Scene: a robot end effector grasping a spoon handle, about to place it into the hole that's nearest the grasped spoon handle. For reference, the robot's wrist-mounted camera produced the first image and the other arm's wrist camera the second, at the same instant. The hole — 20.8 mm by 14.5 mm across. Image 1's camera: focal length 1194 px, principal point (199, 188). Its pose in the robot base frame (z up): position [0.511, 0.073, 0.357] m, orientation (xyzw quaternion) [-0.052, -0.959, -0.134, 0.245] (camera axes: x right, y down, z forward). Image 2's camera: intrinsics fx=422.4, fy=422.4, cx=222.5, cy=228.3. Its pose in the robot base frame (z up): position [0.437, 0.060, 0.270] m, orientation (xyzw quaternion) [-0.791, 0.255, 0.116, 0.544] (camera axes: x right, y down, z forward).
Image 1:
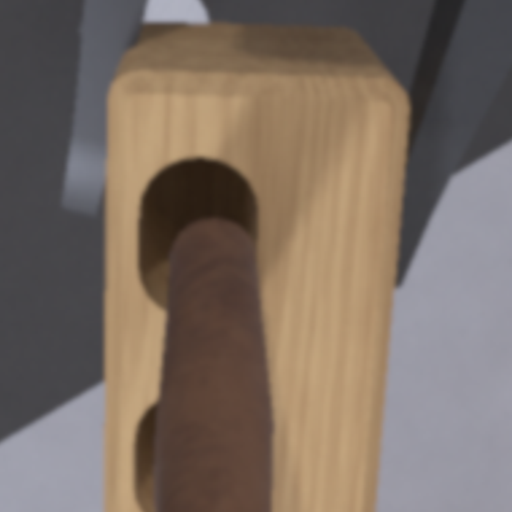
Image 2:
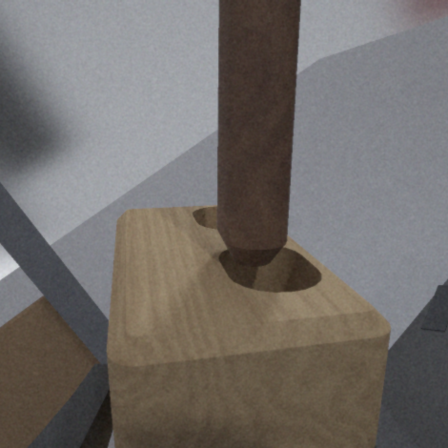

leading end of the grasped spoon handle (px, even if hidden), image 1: (212, 272)
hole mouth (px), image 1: (197, 239)
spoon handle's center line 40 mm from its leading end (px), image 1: (213, 428)
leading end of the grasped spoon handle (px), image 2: (249, 256)
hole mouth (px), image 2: (267, 264)
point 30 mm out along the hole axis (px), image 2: (274, 66)
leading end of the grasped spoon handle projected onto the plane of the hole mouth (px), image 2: (249, 257)
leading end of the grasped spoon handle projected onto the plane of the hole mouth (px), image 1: (212, 271)
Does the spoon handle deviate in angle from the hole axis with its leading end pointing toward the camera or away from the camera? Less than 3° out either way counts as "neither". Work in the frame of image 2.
neither
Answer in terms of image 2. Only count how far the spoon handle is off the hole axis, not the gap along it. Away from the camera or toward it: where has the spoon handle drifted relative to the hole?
Away from it
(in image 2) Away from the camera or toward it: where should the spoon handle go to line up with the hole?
Toward it
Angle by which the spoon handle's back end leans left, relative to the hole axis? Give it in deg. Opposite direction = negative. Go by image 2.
0
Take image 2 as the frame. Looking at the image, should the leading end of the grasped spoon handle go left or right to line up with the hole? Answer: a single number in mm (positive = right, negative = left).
3.0
